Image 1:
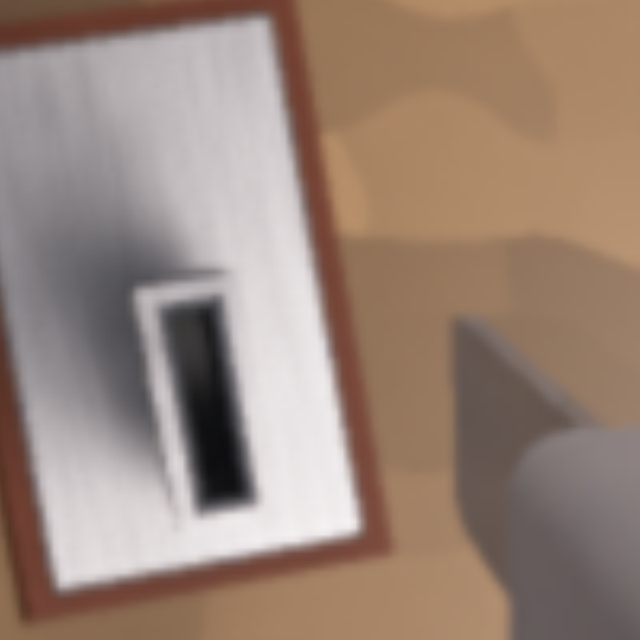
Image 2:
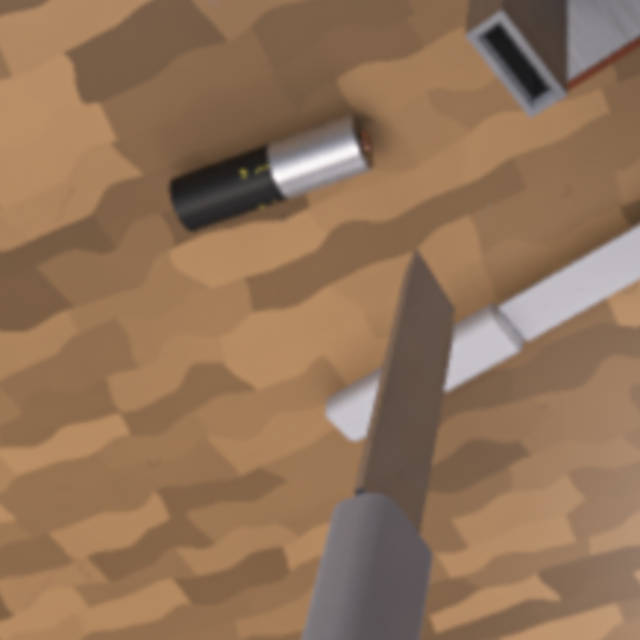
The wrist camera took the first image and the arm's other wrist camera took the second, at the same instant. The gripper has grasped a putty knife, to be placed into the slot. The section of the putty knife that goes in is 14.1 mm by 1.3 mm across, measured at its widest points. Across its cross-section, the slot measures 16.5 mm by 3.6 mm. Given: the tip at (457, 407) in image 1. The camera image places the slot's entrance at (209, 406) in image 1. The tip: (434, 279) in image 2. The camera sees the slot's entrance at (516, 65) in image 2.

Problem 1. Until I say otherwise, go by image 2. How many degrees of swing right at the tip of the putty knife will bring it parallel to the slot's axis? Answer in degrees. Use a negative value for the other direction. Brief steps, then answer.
Tip at (434, 279)
50 mm back along its center line: (394, 478)
If it were straight, that would be at (407, 499)
The difference has a component of 14.0 px left
At about 7.22 px/mm, that's 14.0 / 7.22 = 1.9 mm
Its back end leans asin(1.9 / 50) = 2° that way, so its tip points right
So: -2

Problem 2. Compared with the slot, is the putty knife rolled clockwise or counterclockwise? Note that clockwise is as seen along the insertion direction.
Clockwise

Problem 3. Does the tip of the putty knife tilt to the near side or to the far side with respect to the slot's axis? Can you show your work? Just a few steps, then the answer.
If it were straight, the putty knife would be seen about 38° from end-on
It's seen about 34° from end-on
Its back end leans 38 - 34 = 4° to the near side, so its tip points to the far side
So: Far side

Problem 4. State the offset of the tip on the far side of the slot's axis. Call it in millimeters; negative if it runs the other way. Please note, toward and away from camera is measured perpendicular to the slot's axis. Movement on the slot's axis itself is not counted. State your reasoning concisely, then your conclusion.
Tip at (434, 279), slot at (516, 65)
Gap along the axis ≈ 54.8 mm
Pushed straight in, it lands at (456, 106)
Its miss has a component of 46.1 px to the far side
Scale that way ≈ 4.73 px/mm
Offset = 46.1 / 4.73 = 9.7 mm
So: 9.7
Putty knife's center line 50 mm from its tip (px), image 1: (570, 541)
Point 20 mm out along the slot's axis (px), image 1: (218, 419)
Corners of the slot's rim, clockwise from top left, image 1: (169, 313), (213, 306), (248, 497), (204, 505)
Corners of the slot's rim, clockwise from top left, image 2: (483, 38), (498, 27), (549, 92), (533, 102)
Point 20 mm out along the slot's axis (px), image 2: (513, 121)
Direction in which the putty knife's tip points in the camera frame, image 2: [0.13, -0.66, 0.74]
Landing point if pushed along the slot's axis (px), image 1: (380, 373)

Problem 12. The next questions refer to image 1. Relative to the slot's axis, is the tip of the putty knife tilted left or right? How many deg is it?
0°
